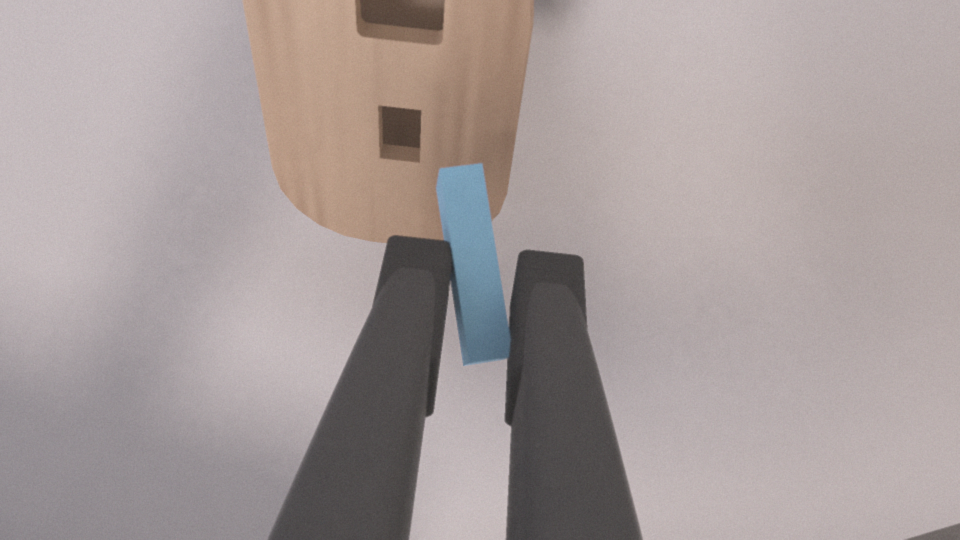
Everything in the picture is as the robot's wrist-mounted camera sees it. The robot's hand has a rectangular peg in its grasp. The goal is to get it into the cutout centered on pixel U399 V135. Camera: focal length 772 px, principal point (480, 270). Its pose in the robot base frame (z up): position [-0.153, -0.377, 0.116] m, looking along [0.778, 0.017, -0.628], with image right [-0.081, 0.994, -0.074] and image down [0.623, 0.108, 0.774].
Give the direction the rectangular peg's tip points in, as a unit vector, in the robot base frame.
[-0.49, -0.26, -0.83]

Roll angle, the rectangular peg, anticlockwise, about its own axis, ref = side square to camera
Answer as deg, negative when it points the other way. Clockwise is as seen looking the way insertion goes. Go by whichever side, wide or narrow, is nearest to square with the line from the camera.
-6.7

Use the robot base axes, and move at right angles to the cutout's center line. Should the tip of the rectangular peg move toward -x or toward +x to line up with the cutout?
+x

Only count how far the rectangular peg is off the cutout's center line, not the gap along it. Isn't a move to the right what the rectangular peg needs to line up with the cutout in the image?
No

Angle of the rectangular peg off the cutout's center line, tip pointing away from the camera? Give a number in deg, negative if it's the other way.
-28.8

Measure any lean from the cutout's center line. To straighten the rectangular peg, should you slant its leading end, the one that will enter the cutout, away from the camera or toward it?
away

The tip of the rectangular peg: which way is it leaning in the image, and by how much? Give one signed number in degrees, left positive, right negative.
17.6°

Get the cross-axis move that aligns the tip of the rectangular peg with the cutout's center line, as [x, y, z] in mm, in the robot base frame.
[2.7, -10.7, 0.0]

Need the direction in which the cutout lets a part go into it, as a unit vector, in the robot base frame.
[0.00, 0.00, -1.00]

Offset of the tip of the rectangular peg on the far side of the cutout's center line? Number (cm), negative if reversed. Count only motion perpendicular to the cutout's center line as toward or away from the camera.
-0.37

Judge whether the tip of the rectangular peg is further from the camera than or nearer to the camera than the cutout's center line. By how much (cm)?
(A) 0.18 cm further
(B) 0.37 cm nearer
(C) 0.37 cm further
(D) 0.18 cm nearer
B

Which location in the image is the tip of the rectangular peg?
(458, 176)

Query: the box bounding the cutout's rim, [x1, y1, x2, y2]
[378, 105, 421, 162]

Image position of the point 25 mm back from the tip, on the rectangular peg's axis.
(482, 333)

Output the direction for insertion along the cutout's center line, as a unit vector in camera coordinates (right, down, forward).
[0.07, -0.77, 0.63]

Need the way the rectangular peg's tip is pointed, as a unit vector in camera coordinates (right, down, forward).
[-0.15, -0.98, 0.14]

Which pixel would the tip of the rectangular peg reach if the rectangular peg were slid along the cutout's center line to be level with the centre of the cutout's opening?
(464, 130)
